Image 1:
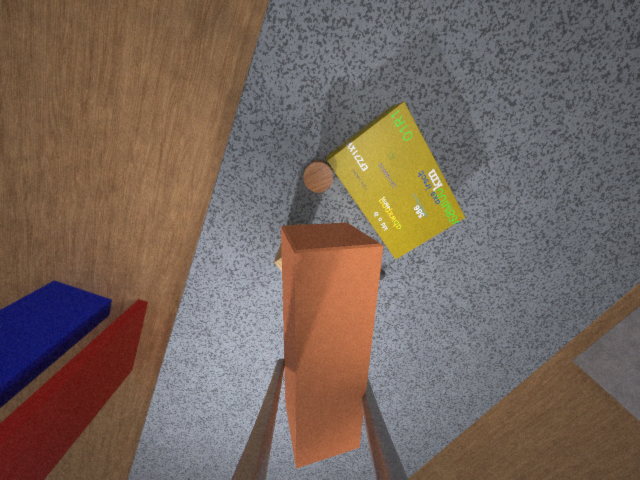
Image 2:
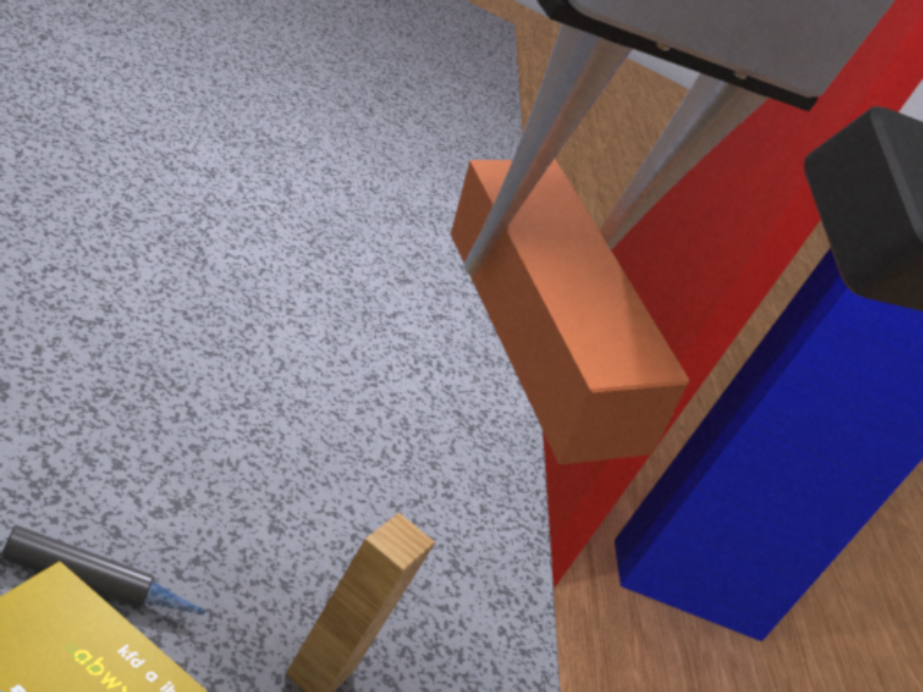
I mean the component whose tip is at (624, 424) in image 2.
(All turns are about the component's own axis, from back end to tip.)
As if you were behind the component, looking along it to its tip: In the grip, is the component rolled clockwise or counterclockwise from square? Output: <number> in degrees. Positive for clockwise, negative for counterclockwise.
+17
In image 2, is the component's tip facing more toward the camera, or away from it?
toward
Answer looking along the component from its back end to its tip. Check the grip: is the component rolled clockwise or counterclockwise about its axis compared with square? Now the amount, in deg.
clockwise, 17°
